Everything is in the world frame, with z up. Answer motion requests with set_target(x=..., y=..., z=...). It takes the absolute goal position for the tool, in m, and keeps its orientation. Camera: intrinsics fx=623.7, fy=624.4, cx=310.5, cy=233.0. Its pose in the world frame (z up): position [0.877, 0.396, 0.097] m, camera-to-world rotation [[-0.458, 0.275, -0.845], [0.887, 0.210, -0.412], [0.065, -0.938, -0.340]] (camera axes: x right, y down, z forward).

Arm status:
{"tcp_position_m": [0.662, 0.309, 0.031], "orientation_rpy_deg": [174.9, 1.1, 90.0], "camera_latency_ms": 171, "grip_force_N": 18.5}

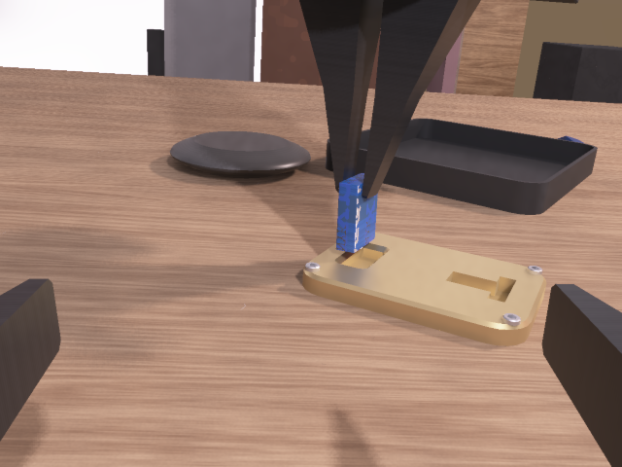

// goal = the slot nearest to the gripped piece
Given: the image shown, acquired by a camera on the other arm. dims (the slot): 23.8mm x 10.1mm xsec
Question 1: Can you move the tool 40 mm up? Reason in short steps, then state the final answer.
Now at [0.662, 0.309, 0.031]
Move by [0.000, 0.000, 0.040]
x: 0.662 + 0.000 = 0.662
y: 0.309 + 0.000 = 0.309
z: 0.031 + 0.040 = 0.071
=> set_target(x=0.662, y=0.309, z=0.071)
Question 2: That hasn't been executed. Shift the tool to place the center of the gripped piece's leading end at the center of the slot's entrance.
set_target(x=0.665, y=0.313, z=0.028)
